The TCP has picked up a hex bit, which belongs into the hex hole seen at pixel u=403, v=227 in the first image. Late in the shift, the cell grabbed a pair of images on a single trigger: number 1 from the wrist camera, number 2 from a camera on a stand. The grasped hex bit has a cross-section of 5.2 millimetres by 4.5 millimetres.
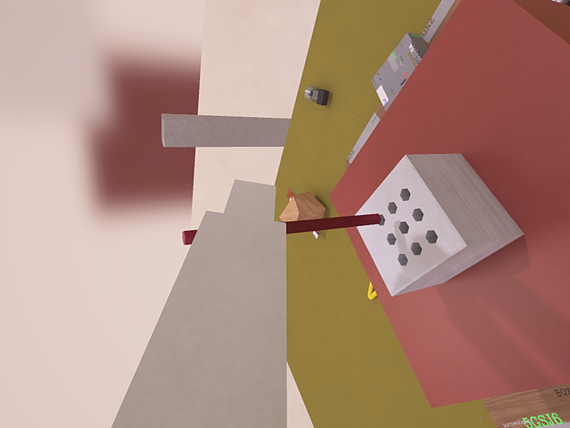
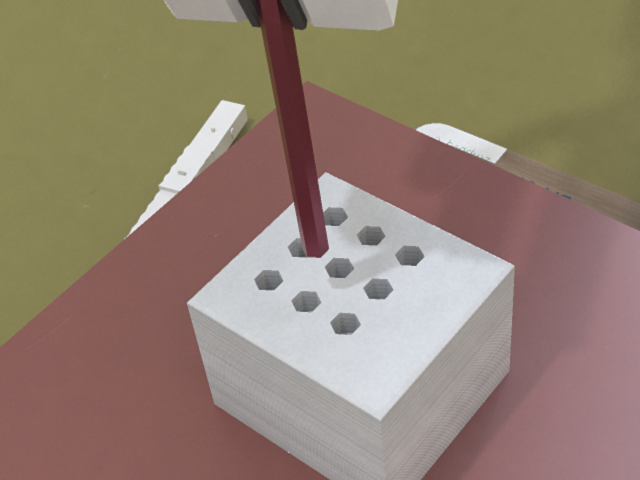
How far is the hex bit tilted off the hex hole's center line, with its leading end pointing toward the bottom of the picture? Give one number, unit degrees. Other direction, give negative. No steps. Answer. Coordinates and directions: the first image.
1
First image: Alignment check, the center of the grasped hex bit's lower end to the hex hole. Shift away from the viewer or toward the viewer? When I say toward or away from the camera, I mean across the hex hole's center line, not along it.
Toward
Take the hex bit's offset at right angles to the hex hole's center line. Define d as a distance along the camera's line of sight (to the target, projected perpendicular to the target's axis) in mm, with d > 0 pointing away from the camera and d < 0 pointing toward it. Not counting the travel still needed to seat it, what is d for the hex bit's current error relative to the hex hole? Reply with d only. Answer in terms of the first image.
3
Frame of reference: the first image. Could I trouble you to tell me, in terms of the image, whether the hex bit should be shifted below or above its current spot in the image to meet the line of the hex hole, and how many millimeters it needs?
Below, 5 mm
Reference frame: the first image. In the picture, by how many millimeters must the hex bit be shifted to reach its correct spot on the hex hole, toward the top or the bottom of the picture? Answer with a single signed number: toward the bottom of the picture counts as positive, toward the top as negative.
+5 mm
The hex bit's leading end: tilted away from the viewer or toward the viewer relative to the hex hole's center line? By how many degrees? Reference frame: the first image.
1° away
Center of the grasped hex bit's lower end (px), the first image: (377, 218)
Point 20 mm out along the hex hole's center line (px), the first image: (367, 233)
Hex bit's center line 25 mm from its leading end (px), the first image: (328, 223)
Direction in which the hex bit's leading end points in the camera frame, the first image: [0.89, -0.07, 0.45]
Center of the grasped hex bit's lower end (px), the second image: (316, 250)
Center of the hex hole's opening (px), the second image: (339, 267)
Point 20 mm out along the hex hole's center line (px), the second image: (331, 197)
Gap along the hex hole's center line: 11 mm
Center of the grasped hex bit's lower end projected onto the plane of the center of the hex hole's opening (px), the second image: (321, 287)
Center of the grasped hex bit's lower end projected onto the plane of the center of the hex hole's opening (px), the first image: (396, 216)
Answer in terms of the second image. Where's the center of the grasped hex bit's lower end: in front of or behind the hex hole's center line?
In front
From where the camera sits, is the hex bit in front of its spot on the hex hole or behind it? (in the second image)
in front
